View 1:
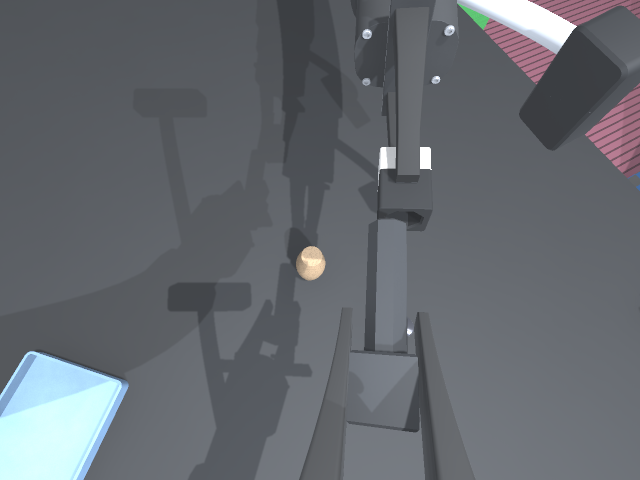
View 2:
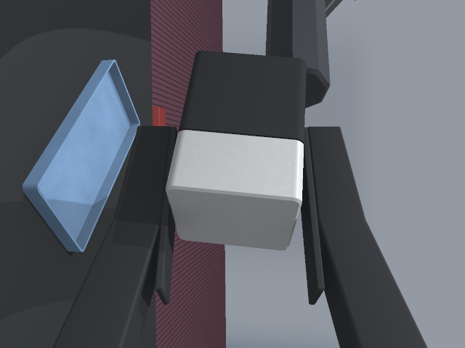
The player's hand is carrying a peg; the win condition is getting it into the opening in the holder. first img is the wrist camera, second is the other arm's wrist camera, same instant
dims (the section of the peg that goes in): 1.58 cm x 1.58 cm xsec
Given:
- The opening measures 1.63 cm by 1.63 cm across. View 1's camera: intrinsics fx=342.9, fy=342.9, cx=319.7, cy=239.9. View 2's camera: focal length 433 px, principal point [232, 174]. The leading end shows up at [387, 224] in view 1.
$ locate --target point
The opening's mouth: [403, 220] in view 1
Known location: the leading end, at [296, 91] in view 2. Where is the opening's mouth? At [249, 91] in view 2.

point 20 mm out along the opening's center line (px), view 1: [403, 260]
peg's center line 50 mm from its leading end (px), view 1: [386, 343]
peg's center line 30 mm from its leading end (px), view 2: [295, 14]
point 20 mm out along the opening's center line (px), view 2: [256, 33]
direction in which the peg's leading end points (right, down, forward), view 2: [-0.07, 0.85, -0.52]
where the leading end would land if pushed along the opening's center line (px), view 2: [295, 117]
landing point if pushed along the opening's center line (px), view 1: [387, 208]

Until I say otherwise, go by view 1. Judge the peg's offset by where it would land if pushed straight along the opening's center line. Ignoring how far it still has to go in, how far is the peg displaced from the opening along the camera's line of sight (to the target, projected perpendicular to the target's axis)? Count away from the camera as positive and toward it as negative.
-12.4 mm

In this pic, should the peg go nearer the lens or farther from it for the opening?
Farther

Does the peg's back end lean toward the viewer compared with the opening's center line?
no

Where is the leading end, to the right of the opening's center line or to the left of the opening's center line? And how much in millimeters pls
left, 6.8 mm

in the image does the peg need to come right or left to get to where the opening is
right

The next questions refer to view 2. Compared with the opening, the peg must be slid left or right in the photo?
Left

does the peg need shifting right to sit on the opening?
no
